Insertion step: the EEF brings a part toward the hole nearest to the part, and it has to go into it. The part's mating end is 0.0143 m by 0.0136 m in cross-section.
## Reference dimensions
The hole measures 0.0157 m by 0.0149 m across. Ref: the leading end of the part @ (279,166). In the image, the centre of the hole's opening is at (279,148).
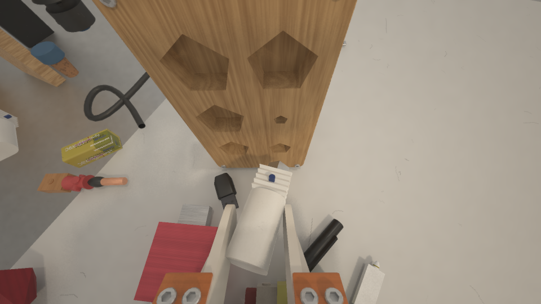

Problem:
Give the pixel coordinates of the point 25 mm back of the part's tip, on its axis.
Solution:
(268,199)

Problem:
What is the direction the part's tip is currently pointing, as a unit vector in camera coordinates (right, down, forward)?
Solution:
[0.28, -0.75, 0.60]

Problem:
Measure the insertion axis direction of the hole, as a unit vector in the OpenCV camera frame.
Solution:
[0.00, -0.90, 0.43]

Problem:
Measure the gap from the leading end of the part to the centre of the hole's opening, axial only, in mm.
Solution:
15.0

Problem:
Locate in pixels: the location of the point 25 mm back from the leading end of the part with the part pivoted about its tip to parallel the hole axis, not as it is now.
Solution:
(279,203)

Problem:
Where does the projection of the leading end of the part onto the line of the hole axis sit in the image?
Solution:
(280,167)

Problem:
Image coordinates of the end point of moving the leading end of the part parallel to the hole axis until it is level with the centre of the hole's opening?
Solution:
(278,147)

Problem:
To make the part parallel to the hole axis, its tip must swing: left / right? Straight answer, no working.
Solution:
left

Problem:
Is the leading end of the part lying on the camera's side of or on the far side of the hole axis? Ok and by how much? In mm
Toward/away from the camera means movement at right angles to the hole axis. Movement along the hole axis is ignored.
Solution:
2.0 mm to the camera's side

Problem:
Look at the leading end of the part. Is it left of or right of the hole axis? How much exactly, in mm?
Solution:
0.9 mm left

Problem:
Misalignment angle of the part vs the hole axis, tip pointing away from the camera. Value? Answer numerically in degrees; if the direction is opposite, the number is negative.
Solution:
14

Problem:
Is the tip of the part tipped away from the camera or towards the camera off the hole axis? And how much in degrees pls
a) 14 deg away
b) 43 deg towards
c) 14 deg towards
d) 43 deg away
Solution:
a

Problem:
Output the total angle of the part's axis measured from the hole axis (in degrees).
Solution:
21
